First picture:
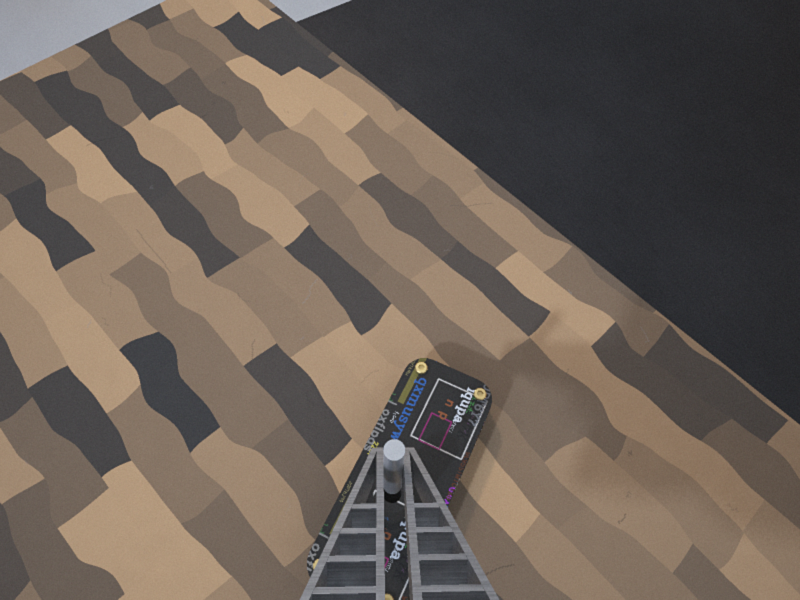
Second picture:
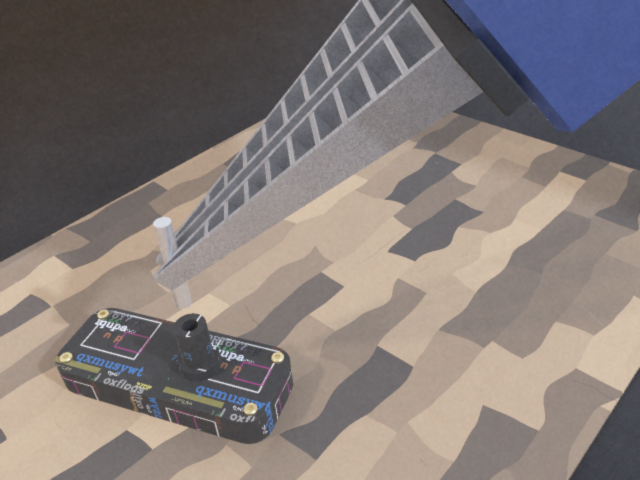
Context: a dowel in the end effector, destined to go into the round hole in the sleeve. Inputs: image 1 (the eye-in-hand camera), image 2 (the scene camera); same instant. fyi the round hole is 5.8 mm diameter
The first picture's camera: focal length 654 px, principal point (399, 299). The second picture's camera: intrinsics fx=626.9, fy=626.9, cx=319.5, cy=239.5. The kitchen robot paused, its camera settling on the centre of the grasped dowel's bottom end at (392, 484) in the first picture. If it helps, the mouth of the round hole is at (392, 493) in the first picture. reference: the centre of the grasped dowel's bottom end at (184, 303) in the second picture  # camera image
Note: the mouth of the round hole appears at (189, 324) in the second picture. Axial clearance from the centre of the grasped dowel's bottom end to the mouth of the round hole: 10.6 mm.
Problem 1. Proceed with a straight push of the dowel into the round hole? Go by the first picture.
Yes. It's lined up and straight, so push it straight in.
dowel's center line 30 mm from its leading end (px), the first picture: (394, 455)
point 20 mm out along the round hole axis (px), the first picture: (392, 476)
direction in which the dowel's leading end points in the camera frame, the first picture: [-0.02, 0.50, 0.87]
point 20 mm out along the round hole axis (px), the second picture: (178, 282)
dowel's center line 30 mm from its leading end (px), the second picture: (165, 233)
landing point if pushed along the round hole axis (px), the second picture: (189, 325)
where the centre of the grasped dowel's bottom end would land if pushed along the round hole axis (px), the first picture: (392, 493)
